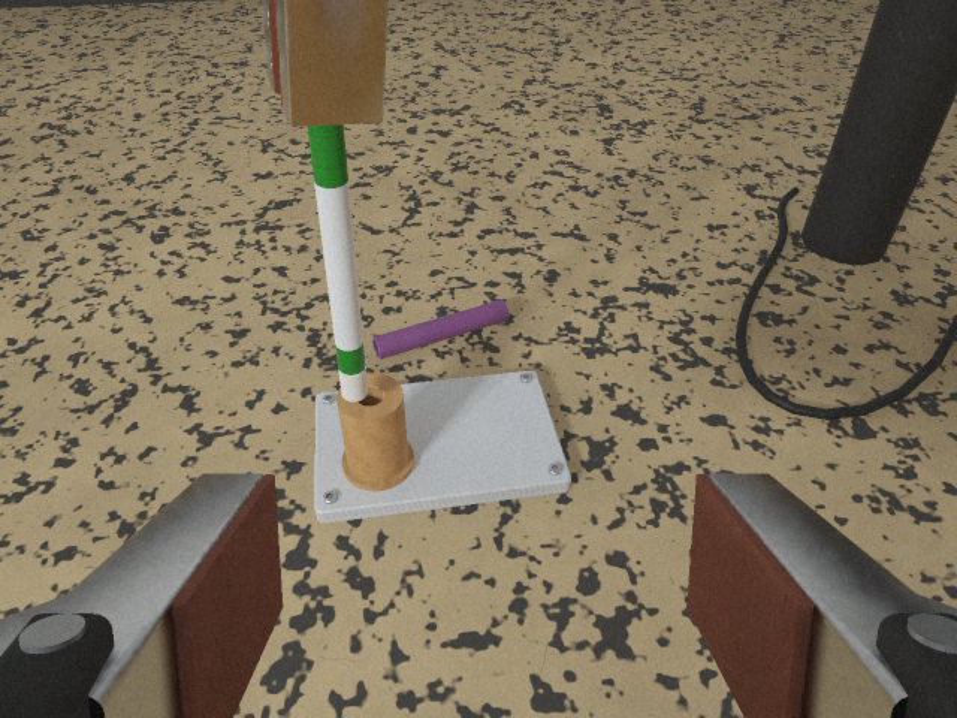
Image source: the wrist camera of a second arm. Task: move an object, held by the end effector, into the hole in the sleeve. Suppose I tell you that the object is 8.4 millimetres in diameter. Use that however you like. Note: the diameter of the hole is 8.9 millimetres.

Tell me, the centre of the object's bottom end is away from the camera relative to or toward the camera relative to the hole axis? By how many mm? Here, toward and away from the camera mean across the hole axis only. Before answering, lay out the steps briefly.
Bottom at (354, 394), hole at (370, 395)
Gap along the axis ≈ 7.8 mm
Pushed straight in, it lands at (357, 411)
Its miss has a component of 13.4 px toward the camera
Scale that way ≈ 2.12 px/mm
Offset = 13.4 / 2.12 = 6.3 mm
Answer: 6.3 mm toward
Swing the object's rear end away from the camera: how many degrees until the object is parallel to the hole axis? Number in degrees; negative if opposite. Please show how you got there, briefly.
If it were straight, the object would be seen about 46° from end-on
It's seen about 43° from end-on
Its rear end leans 46 - 43 = 3° toward the camera, so its bottom points away from the camera
Answer: 3
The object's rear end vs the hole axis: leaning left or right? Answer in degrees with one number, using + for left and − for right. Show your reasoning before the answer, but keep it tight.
Bottom at (354, 394)
50 mm back along its center line: (341, 270)
If it were straight, that would be at (336, 265)
The difference has a component of 4.6 px right
At about 3.69 px/mm, that's 4.6 / 3.69 = 1.2 mm
Its rear end leans asin(1.2 / 50) = 1° that way, so its bottom points left
Answer: -1
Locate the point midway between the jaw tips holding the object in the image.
(323, 99)
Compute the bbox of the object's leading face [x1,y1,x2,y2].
[345, 387, 364, 401]
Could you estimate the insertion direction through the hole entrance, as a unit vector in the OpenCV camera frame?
[0.00, 0.75, 0.66]
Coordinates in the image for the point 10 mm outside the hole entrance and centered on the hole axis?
(367, 373)
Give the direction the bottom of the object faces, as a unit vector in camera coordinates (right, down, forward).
[-0.04, 0.72, 0.69]
